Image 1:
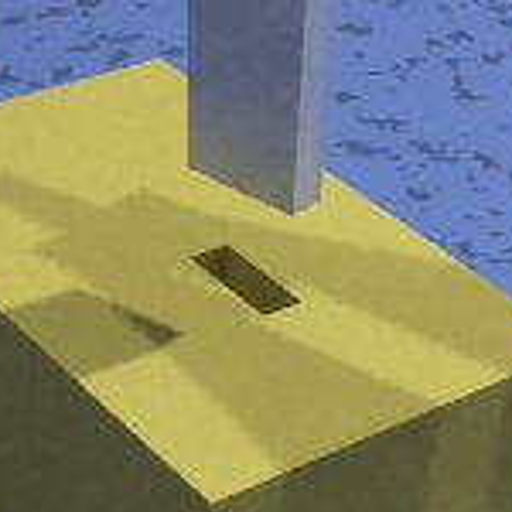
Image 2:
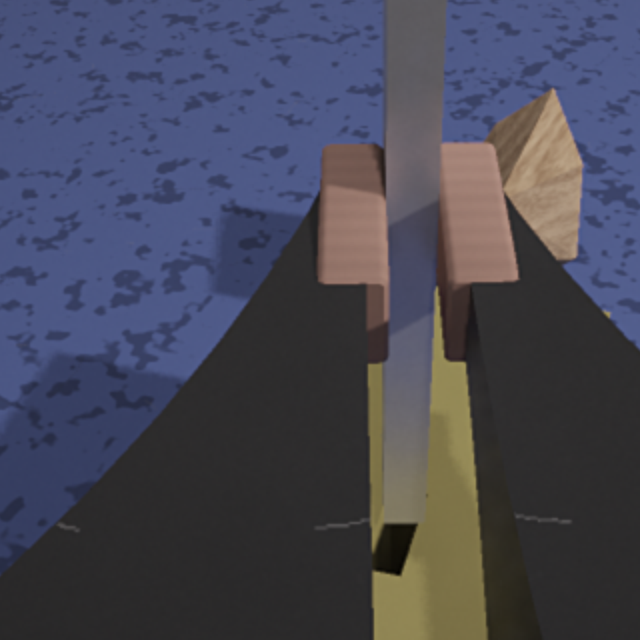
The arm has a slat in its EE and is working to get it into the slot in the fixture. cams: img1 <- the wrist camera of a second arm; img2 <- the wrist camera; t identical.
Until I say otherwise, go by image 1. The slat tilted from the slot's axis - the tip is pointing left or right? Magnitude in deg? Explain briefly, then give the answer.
Tip at (253, 184)
20 mm back along its center line: (259, 25)
If it were straight, that would be at (253, 24)
The difference has a component of 6.1 px right
At about 8.32 px/mm, that's 6.1 / 8.32 = 0.7 mm
Its top leans asin(0.7 / 20) = 2° that way, so its tip points left
Answer: Left, 2°

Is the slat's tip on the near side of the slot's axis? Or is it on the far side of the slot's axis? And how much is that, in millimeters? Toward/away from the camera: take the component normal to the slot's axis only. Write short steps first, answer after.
Image 1: tip at (253, 184), slot at (244, 279)
Image 2: tip at (402, 478), slot at (395, 530)
Let g be the gap along the axis, d the offset away from image 1's camera, and s the offset to the right in image 1
s ≈ 1.2 mm
In image 1 it looks 11.7 mm out along the axis: 0.87 g + 0.5 d = 11.7
In image 2 it looks 1.2 mm across the axis (right is positive): 0.77 d + 0.64 s = 1.2
Solving: g = 13.1 mm, d = 0.6 mm
Answer: Far side, 0.6 mm

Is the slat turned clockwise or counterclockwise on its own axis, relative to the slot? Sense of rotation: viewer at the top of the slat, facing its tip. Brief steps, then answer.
Across its tip, its midline runs from (201, 161) to (306, 209)
Matched to the slot, that would run from (215, 155) to (293, 215)
So it's rolled about 16° counterclockwise
Answer: Counterclockwise
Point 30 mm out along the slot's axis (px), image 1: (244, 53)
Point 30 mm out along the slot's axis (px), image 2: (393, 397)
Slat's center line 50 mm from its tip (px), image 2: (408, 215)
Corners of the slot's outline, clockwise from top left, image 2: (390, 487), (427, 494), (400, 576), (360, 568)
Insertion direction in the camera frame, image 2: [0.01, 0.85, 0.52]
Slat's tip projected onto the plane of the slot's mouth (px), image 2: (402, 532)
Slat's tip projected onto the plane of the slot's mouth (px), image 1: (253, 277)
